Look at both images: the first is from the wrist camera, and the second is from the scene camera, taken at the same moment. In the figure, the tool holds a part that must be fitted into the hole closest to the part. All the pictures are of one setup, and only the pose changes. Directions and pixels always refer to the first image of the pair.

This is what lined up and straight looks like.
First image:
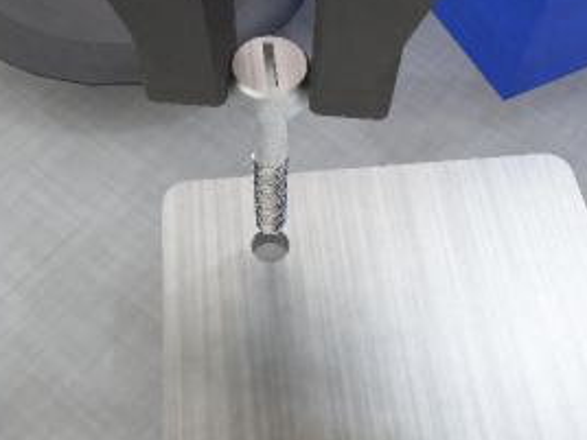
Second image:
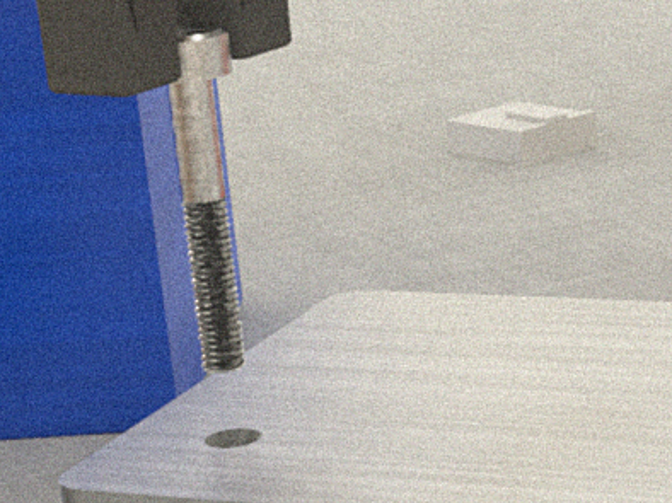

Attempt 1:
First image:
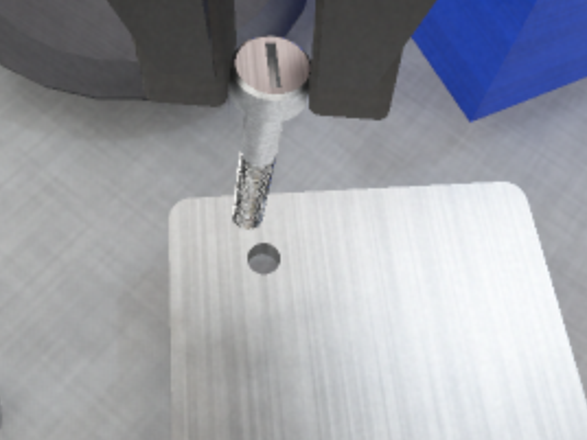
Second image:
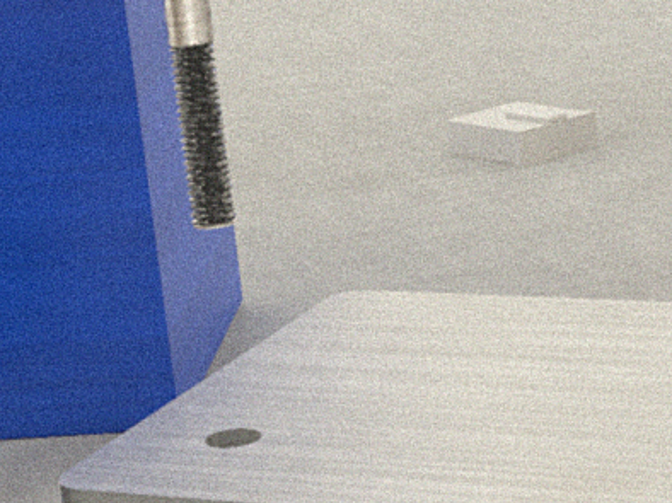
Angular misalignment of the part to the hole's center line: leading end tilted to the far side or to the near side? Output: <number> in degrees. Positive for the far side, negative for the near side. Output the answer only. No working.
-2
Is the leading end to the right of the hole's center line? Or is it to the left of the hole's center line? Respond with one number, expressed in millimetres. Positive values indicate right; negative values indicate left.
-3.6
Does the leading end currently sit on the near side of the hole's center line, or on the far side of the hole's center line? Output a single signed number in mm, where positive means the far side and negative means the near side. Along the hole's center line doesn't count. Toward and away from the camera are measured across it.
-4.2
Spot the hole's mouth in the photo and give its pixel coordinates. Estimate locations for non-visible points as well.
(263, 258)
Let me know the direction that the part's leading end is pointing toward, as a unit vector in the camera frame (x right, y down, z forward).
[-0.17, 0.54, 0.83]

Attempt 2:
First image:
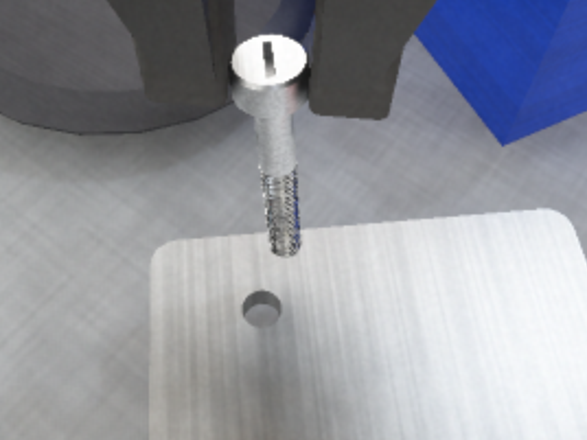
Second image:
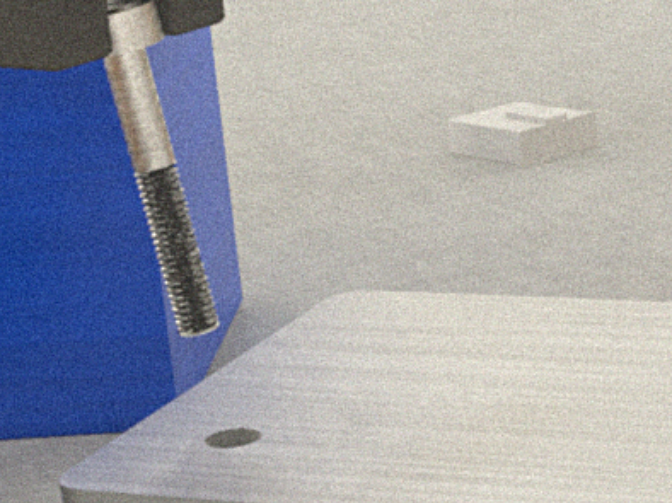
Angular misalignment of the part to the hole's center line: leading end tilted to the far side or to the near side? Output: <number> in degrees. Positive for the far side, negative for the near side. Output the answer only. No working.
-7
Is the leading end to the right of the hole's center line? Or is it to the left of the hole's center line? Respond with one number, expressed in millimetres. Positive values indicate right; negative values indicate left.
3.6
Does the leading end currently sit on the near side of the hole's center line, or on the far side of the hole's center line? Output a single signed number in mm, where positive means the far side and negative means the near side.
5.5
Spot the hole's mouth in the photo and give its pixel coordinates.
(261, 308)
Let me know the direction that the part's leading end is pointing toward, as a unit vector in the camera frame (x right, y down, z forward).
[0.01, 0.67, 0.75]

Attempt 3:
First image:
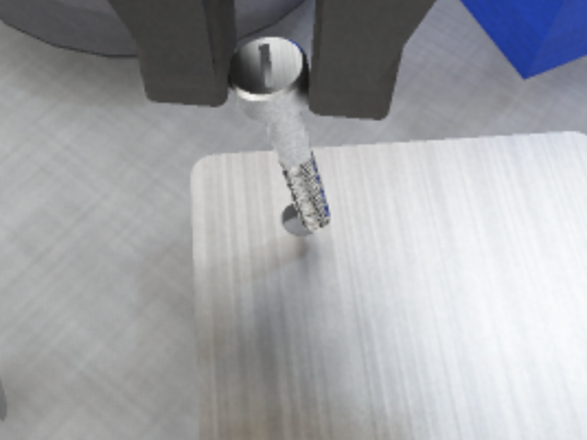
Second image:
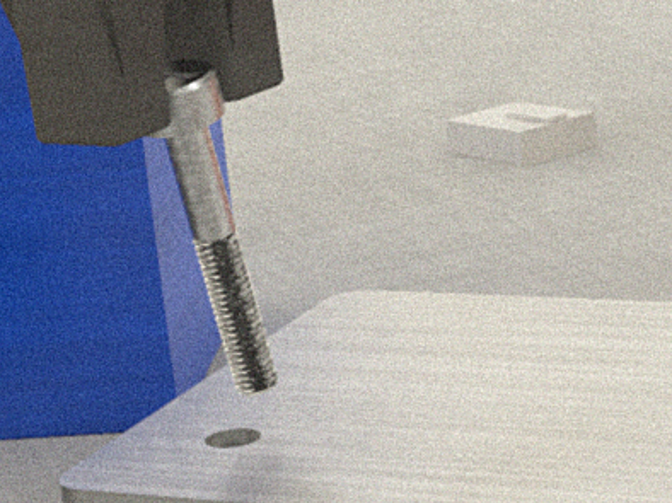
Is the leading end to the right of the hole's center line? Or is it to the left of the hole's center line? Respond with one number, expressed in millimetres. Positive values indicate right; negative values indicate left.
2.5
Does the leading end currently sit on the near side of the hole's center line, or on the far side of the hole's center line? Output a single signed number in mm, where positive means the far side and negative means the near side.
-2.4
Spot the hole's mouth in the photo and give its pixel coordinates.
(300, 219)
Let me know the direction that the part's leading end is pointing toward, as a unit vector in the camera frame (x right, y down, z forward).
[0.14, 0.54, 0.83]
